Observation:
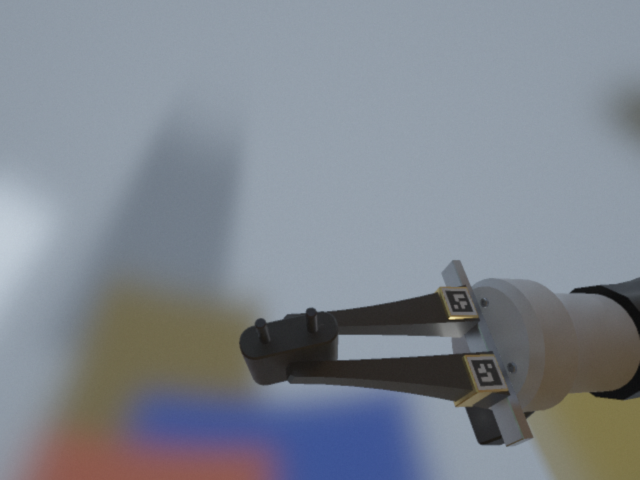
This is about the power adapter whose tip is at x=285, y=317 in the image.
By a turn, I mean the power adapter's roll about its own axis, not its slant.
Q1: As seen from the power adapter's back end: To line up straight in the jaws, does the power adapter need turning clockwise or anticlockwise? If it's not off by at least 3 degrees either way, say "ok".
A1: Anticlockwise
